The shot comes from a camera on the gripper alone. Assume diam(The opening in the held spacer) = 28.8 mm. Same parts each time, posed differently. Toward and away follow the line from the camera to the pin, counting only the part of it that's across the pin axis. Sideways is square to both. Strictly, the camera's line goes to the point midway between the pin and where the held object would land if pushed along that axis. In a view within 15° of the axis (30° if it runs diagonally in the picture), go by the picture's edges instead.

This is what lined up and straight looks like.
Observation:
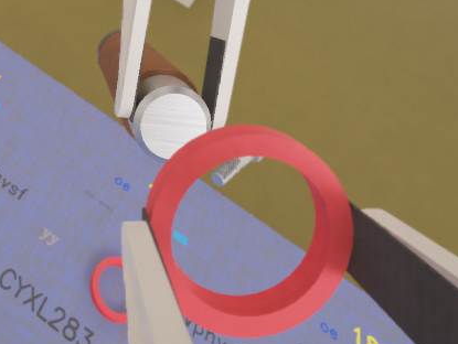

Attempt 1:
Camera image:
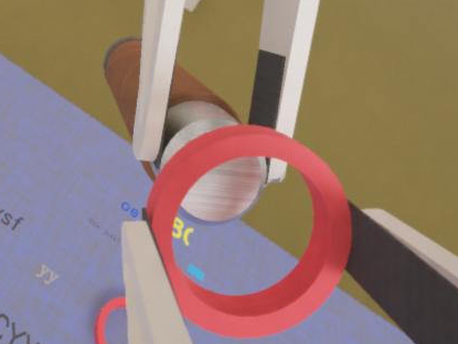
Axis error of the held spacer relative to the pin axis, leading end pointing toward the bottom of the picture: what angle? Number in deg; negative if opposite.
-0.5

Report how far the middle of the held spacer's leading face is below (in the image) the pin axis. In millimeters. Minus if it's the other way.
2.4

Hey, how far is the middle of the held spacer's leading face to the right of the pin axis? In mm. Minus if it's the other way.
-0.1

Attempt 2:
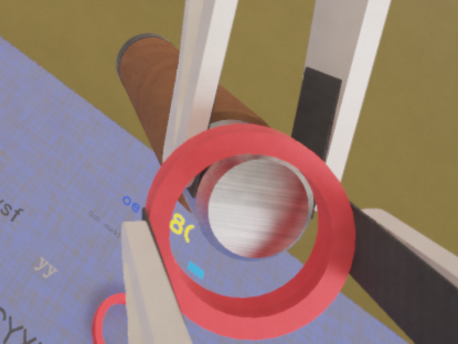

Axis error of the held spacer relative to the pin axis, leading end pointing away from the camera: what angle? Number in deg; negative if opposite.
5.2

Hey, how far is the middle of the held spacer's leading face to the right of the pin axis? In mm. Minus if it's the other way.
-4.0

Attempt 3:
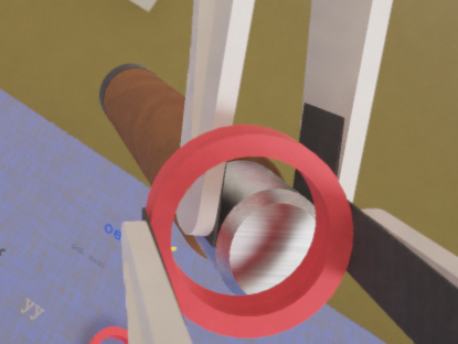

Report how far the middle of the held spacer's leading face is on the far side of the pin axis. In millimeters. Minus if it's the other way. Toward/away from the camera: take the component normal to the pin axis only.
-13.1

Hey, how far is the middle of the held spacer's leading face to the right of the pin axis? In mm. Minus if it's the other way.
-1.0

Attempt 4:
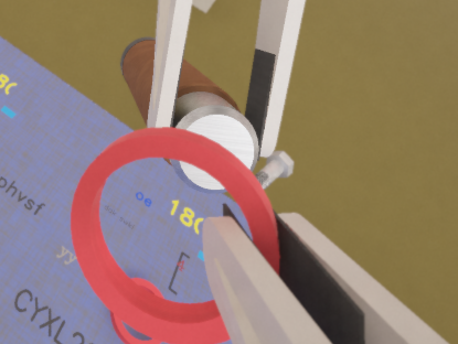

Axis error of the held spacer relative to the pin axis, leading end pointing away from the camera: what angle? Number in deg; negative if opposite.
11.7

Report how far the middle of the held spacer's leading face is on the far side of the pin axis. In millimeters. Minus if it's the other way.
-9.6

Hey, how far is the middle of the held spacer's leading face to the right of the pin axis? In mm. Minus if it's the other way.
-16.1

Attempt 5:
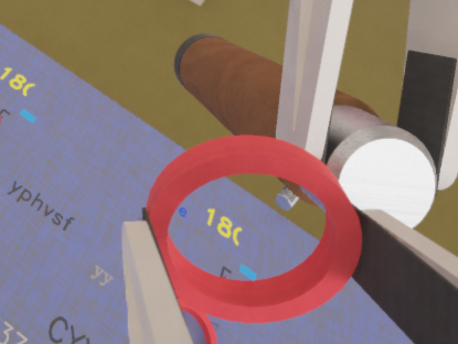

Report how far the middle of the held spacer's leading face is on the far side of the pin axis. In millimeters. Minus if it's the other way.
-20.9

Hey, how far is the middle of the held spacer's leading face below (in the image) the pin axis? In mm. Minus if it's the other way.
23.2

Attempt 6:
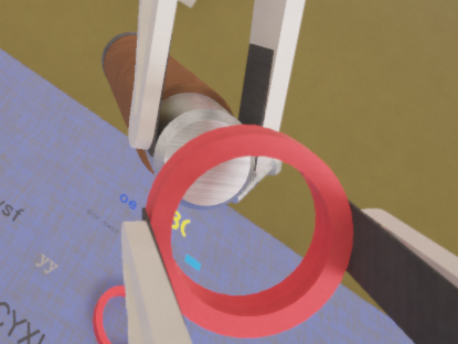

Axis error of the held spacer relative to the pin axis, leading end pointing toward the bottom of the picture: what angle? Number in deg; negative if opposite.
0.0

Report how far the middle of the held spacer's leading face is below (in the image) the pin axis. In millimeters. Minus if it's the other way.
2.9

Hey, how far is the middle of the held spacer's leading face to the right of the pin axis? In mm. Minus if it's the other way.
0.2
